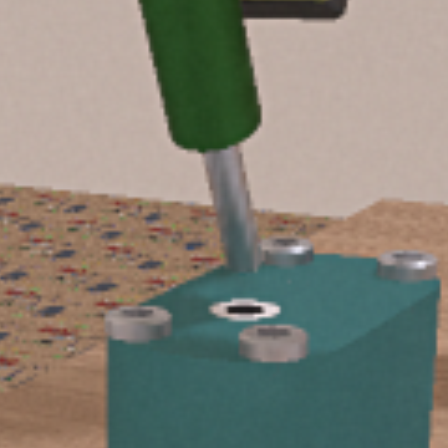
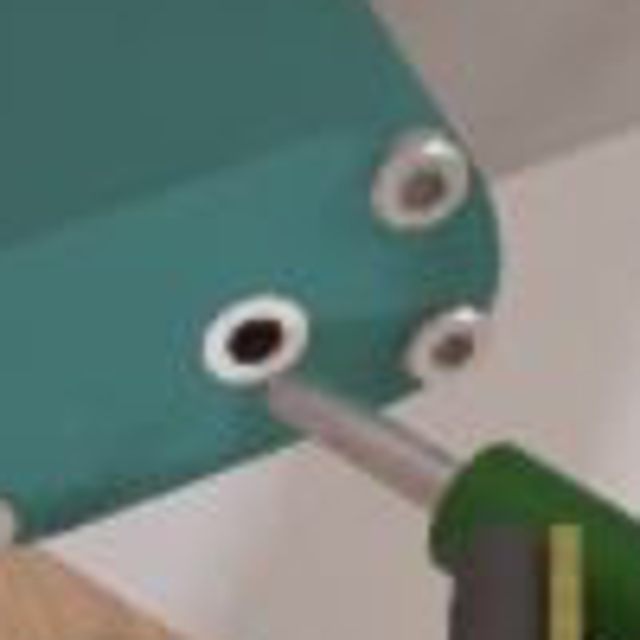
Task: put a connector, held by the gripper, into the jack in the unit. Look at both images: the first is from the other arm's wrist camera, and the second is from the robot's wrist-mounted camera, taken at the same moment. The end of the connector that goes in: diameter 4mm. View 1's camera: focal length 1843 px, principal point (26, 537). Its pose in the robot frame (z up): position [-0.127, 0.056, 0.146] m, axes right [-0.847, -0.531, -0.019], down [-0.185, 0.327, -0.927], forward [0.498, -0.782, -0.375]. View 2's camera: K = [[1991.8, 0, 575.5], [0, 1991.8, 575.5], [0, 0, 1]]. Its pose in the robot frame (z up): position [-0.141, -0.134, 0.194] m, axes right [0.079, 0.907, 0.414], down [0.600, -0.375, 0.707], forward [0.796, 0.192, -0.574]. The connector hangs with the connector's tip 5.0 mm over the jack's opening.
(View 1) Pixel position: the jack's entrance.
(244, 310)

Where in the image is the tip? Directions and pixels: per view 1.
(245, 265)

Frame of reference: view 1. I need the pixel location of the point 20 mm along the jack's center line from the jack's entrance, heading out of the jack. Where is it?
(249, 124)

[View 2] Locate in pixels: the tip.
(281, 385)

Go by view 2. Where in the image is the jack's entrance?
(255, 340)

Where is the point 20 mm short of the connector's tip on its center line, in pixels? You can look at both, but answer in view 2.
(500, 521)

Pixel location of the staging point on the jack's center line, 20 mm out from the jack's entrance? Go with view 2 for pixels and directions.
(355, 539)

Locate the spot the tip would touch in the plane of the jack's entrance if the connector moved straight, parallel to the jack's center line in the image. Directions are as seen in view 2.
(258, 339)

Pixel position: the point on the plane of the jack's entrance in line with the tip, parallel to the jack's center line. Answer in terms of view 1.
(244, 310)

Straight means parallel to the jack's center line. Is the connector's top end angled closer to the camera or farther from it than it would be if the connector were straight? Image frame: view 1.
It's angled closer to the camera.

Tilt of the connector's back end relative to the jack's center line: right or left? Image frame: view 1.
left
